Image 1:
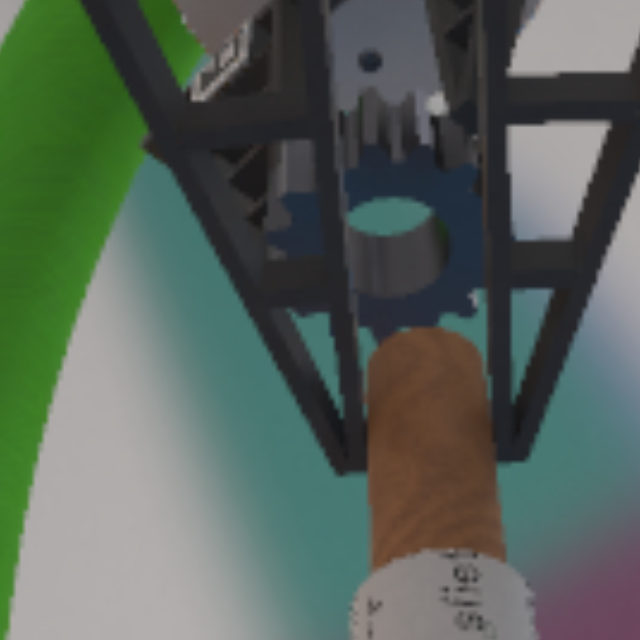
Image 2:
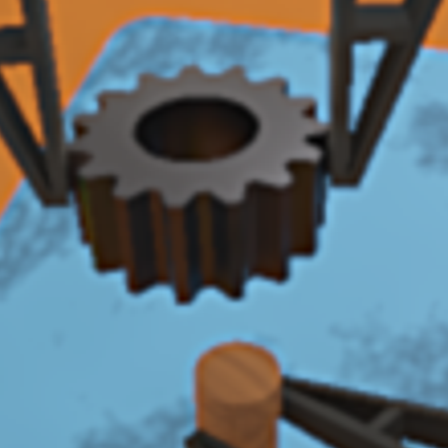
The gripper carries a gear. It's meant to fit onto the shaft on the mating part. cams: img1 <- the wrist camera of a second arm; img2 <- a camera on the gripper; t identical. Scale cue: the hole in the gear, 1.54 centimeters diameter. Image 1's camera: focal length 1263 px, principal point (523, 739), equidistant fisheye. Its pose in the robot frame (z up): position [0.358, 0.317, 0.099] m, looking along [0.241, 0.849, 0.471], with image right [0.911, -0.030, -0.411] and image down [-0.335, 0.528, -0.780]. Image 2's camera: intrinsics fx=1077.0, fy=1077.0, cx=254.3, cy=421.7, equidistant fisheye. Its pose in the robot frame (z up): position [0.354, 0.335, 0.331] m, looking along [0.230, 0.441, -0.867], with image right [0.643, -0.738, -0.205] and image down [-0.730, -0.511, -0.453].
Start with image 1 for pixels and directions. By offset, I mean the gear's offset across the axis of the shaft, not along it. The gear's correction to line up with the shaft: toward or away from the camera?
Toward

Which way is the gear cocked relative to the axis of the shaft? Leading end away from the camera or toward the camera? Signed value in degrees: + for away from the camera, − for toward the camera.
-1

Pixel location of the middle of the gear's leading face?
(390, 249)

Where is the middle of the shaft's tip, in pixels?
(425, 372)

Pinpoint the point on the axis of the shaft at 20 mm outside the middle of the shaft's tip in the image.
(418, 263)

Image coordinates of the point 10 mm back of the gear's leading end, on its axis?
(387, 206)

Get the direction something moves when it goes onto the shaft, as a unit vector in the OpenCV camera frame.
[0.10, 0.85, -0.52]

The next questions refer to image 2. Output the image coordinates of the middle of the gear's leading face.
(202, 223)

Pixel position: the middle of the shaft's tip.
(237, 371)

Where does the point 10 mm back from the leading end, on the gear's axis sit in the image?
(198, 159)

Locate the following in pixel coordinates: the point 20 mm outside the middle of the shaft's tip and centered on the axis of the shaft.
(237, 267)

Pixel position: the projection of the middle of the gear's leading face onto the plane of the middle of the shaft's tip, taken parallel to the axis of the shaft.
(206, 373)

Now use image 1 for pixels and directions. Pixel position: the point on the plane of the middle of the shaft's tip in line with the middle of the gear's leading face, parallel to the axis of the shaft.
(396, 395)

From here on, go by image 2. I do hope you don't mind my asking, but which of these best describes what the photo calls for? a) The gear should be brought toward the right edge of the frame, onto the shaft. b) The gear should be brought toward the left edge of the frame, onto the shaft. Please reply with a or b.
a

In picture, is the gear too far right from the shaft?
No
